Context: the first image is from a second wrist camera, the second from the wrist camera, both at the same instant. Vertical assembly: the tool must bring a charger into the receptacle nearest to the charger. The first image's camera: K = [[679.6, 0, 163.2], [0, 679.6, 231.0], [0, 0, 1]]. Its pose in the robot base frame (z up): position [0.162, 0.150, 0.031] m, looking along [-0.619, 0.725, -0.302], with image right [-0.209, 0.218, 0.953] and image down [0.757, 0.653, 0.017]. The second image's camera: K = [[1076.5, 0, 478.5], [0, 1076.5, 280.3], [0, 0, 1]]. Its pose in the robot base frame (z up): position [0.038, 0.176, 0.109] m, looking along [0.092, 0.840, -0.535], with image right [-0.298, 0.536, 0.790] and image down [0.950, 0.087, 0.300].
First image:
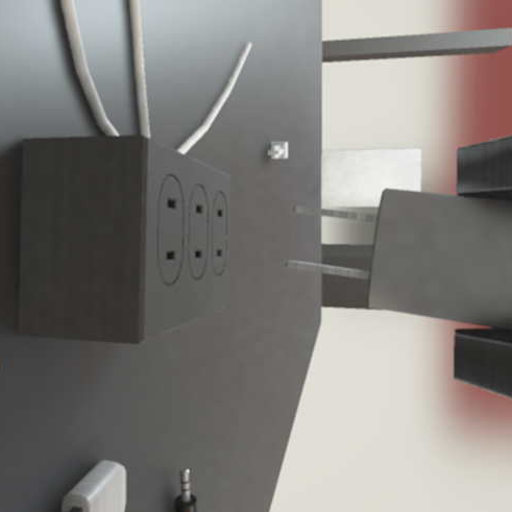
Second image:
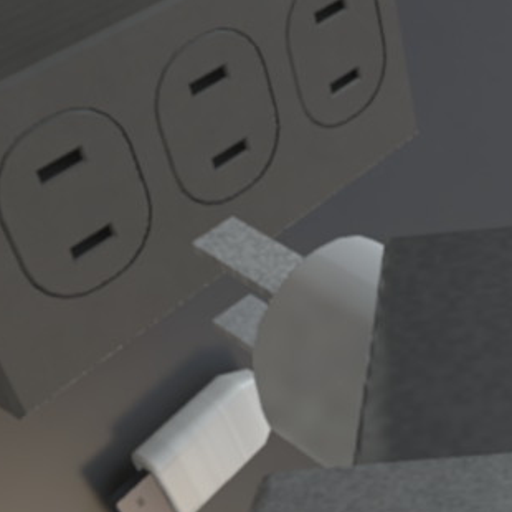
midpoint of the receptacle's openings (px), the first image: [171, 230]
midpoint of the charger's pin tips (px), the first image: [292, 236]
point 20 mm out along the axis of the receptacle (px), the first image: [252, 231]
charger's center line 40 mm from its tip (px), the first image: [481, 261]
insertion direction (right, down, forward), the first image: [-0.95, -0.02, 0.30]
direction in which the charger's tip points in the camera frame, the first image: [-0.93, -0.13, 0.34]
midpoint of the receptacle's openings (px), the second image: [78, 205]
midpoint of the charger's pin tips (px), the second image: [221, 272]
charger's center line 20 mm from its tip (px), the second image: [334, 343]
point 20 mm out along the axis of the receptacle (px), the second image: [170, 246]
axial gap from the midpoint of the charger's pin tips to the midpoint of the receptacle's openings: 29.1 mm
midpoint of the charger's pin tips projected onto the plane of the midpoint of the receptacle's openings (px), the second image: [82, 210]
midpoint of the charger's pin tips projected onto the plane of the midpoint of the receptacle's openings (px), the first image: [171, 234]
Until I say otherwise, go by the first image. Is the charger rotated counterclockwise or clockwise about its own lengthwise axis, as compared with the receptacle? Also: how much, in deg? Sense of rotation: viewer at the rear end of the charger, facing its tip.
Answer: 0 degrees
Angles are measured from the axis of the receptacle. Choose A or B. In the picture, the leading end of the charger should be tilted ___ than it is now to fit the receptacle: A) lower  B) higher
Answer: A
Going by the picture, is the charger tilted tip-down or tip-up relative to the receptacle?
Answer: tip-up
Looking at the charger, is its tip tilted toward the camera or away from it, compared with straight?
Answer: away
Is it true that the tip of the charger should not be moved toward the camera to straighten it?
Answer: No
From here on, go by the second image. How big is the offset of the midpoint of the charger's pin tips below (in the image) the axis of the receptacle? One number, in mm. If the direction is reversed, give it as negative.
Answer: 0.4
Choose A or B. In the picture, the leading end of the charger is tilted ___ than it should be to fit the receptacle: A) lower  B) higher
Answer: B
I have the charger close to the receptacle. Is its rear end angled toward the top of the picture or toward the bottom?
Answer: Bottom
